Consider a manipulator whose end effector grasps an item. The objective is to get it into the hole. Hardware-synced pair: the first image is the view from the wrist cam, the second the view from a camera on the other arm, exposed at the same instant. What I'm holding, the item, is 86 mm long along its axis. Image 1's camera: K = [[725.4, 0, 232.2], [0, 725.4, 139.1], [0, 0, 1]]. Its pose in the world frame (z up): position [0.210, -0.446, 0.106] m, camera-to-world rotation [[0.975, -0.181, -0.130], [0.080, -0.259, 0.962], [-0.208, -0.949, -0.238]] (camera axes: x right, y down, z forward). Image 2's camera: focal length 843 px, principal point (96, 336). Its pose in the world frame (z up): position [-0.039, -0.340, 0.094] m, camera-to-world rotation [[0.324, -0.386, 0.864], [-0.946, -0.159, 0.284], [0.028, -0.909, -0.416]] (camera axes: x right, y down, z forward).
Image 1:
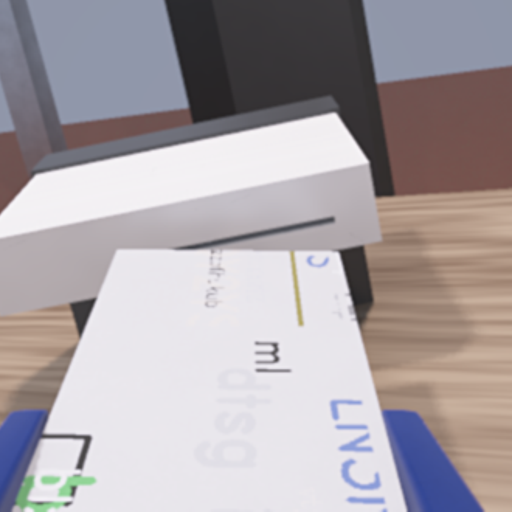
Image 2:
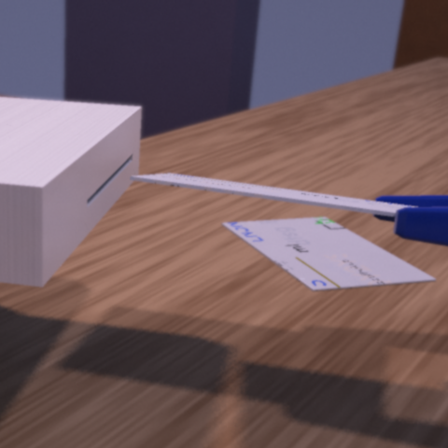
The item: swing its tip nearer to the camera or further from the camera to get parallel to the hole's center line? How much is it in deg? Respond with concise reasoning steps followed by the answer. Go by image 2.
If it were straight, the item would be seen about 80° from end-on
It's seen about 79° from end-on
Its back end leans 80 - 79 = 1° nearer to the camera, so its tip points further from the camera
So: nearer, 1 degree
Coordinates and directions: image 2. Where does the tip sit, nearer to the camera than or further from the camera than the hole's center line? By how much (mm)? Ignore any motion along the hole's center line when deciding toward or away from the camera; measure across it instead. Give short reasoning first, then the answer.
Image 2: tip at (151, 176), hole at (112, 177)
Image 1: tip at (227, 252), hole at (230, 240)
Let g be the gap along the axis, d the offset away from image 2's camera, and s the offset downward in image 2
s ≈ -1.4 mm
In image 2 it looks 10.5 mm out along the axis: 0.98 g + 0.21 d = 10.5
In image 1 it looks -0.8 mm across the axis (right is positive): 1.0 d - 0.04 s = -0.8
Solving: g = 10.9 mm, d = -0.9 mm
So: nearer, 0.9 mm
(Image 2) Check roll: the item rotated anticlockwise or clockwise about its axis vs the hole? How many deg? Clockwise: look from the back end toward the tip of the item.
clockwise, 12 degrees
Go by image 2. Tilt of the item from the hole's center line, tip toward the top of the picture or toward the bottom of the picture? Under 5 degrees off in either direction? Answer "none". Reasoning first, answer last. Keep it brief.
Tip at (151, 176)
50 mm back along its center line: (338, 201)
If it were straight, that would be at (340, 192)
The difference has a component of 9.4 px toward the bottom of the picture
At about 3.92 px/mm, that's 9.4 / 3.92 = 2.4 mm
Its back end leans asin(2.4 / 50) = 3° that way, so its tip points toward the top of the picture
So: none
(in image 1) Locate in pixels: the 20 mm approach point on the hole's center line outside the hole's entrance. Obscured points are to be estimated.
(230, 273)
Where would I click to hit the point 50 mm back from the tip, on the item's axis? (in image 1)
(218, 373)
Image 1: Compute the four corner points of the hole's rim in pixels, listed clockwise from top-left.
(128, 257), (333, 216), (334, 223), (130, 264)
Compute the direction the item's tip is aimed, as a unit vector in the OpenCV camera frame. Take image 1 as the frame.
[0.02, -0.29, 0.96]
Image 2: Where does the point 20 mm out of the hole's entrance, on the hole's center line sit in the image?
(183, 184)
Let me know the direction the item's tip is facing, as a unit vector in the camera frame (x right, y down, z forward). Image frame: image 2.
[-0.96, -0.18, 0.22]
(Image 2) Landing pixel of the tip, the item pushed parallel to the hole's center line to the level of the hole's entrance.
(112, 172)
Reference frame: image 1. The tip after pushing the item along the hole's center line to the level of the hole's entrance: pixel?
(227, 235)
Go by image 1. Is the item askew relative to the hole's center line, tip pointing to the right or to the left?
right
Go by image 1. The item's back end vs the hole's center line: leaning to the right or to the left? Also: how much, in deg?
left, 2 degrees
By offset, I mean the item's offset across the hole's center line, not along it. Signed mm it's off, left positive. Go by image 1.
0.9 mm
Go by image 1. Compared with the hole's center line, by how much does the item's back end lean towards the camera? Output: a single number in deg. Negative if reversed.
-3
